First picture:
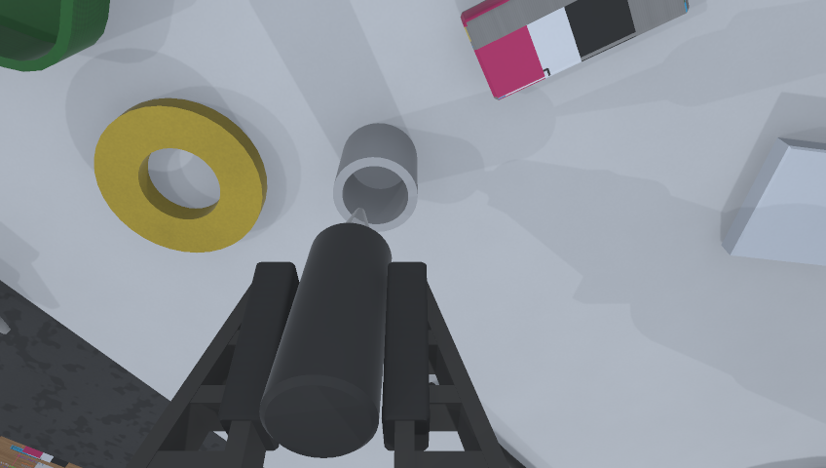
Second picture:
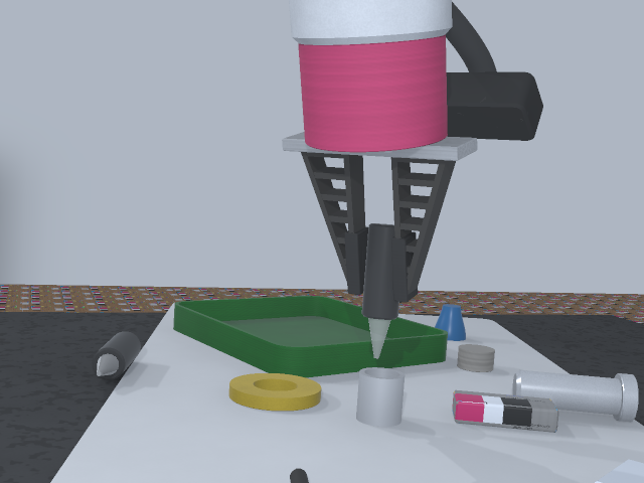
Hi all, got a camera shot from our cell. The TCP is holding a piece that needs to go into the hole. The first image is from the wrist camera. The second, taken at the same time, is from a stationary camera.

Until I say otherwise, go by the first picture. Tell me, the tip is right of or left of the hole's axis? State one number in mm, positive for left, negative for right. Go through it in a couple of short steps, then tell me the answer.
Tip at (360,211), hole at (375,196)
Gap along the axis ≈ 7.0 mm
Pushed straight in, it lands at (362,198)
Its miss has a component of 12.5 px left
Scale that way ≈ 3.86 px/mm
Offset = 12.5 / 3.86 = 3.2 mm
Final answer: +3.2
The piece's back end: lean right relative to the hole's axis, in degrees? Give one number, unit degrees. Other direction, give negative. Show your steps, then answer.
Tip at (360,211)
50 mm back along its center line: (332,351)
If it were straight, that would be at (336,358)
The difference has a component of 4.8 px left
At about 5.87 px/mm, that's 4.8 / 5.87 = 0.8 mm
Its back end leans asin(0.8 / 50) = 1° that way, so its tip points right
Final answer: -1
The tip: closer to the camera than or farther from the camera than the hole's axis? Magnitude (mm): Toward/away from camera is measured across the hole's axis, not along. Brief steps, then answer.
The first picture: tip at (360,211), hole at (375,196)
The second picture: tip at (376,358), hole at (382,373)
Let g be the gap along the axis, d the offset away from the first picture's camera, and s the offset to the right in the first picture
s ≈ -3.2 mm
In the first picture it looks 4.3 mm out along the axis: 0.48 g + 0.87 d + 0.02 s = 4.3
In the second picture it looks 7.0 mm out along the axis: 0.97 g - 0.19 d - 0.14 s = 7.0
Solving: g = 7.0 mm, d = 1.2 mm
Final answer: farther, 1.2 mm
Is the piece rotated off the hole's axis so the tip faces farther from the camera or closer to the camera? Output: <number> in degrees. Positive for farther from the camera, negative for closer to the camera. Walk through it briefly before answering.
Tip at (360,211)
50 mm back along its center line: (332,351)
If it were straight, that would be at (336,358)
The difference has a component of 6.3 px closer to the camera
At about 4.19 px/mm, that's 6.3 / 4.19 = 1.5 mm
Its back end leans asin(1.5 / 50) = 2° that way, so its tip points farther from the camera
Final answer: +2
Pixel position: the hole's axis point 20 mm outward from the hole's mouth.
(370,238)
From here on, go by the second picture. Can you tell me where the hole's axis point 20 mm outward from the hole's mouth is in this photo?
(385,332)
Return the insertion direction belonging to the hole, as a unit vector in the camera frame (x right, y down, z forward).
[-0.07, 0.99, 0.09]
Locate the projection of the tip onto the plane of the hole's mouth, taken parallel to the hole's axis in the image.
(375,372)
